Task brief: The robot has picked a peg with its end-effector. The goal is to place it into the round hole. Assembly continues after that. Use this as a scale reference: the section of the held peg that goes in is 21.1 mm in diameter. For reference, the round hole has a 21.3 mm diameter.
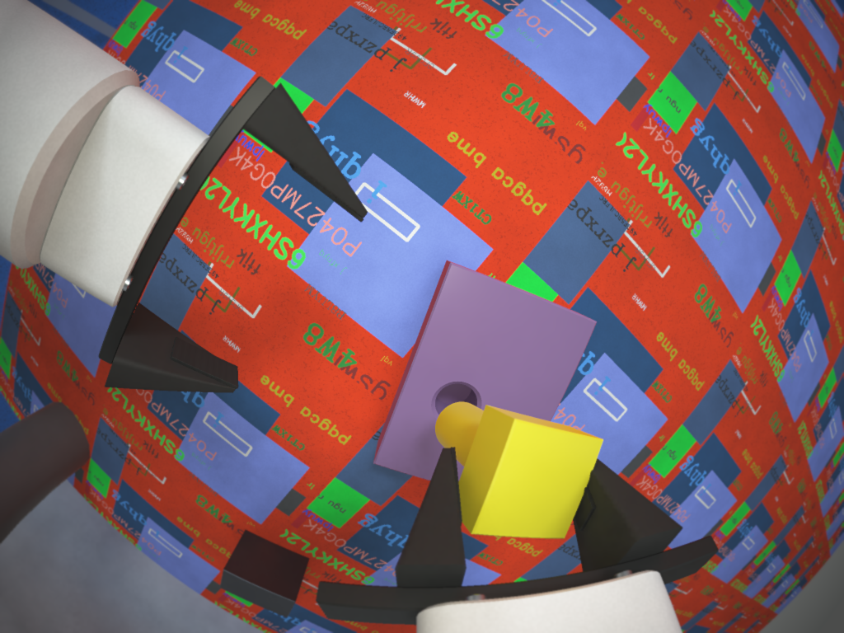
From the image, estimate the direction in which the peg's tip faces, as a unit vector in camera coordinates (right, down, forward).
[-0.26, 0.01, 0.97]
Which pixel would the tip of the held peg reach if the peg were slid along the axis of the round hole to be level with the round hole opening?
[453, 396]
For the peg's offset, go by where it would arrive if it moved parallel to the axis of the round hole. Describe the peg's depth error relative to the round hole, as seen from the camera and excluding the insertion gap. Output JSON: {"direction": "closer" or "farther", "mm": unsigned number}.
{"direction": "closer", "mm": 5}
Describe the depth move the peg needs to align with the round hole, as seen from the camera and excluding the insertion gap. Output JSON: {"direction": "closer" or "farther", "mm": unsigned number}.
{"direction": "farther", "mm": 5}
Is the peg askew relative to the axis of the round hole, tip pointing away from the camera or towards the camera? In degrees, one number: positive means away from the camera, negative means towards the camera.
8
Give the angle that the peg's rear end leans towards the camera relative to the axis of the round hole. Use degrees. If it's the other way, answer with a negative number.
8
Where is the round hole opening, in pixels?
[456, 404]
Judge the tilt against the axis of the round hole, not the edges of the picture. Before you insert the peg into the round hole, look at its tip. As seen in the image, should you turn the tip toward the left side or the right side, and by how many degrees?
The right side, 17 degrees
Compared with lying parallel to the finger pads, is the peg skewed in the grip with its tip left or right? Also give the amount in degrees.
15 degrees left
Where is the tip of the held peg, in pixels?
[459, 426]
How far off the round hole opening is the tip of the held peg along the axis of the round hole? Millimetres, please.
31 mm
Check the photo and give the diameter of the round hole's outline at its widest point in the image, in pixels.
43
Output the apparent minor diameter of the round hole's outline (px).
38
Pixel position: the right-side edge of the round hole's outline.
[477, 400]
